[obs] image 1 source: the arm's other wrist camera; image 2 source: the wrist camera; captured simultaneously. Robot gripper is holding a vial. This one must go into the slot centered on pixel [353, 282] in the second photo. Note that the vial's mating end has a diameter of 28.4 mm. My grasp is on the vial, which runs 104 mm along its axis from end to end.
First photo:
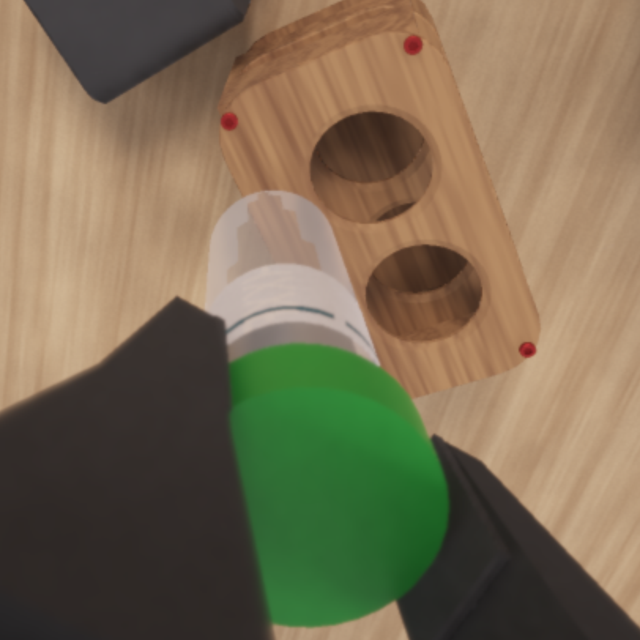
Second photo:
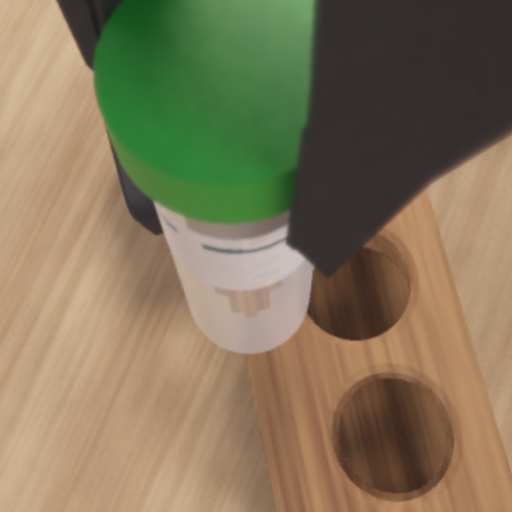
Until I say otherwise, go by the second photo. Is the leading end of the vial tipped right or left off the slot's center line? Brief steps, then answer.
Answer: Leading end at (248, 293)
50 mm back along its center line: (241, 216)
If it were straight, that would be at (202, 252)
The difference has a component of 37.6 px right
At about 5.38 px/mm, that's 37.6 / 5.38 = 7.0 mm
Its tail end leans asin(7.0 / 50) = 8° that way, so its leading end points left
=> Left

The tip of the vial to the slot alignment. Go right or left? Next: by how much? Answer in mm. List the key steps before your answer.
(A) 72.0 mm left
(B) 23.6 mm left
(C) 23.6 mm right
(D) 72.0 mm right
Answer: Leading end at (248, 293), slot at (353, 282)
Gap along the axis ≈ 22.4 mm
Pushed straight in, it lands at (263, 305)
Its miss has a component of 91.2 px left
Scale that way ≈ 3.86 px/mm
Offset = 91.2 / 3.86 = 23.6 mm
=> C

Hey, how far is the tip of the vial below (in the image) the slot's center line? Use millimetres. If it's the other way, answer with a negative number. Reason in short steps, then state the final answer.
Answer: Leading end at (248, 293), slot at (353, 282)
Gap along the axis ≈ 22.4 mm
Pushed straight in, it lands at (263, 305)
Its miss has a component of 21.1 px down in the image
Scale that way ≈ 3.93 px/mm
Offset = 21.1 / 3.93 = 5.4 mm
=> 5.4

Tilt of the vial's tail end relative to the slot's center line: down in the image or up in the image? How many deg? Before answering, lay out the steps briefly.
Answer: Leading end at (248, 293)
50 mm back along its center line: (241, 216)
If it were straight, that would be at (202, 252)
The difference has a component of 36.0 px up in the image
At about 5.43 px/mm, that's 36.0 / 5.43 = 6.6 mm
Its tail end leans asin(6.6 / 50) = 8° that way, so its leading end points down in the image
=> Up, 8°

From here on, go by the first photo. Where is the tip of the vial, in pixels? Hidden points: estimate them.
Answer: (272, 250)

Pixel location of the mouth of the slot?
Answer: (370, 171)

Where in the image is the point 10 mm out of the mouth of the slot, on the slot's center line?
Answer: (371, 188)

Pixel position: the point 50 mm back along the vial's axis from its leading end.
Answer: (283, 337)

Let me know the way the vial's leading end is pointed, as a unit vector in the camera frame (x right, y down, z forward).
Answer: [0.05, -0.34, 0.94]

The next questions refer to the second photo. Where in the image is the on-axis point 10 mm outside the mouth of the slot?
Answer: (351, 275)

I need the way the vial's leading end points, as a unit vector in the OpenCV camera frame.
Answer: [0.05, 0.49, 0.87]

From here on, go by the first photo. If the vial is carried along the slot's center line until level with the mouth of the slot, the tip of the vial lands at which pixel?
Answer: (278, 209)

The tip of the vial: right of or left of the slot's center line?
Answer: Left

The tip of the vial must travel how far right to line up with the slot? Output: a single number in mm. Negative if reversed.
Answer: 21.7
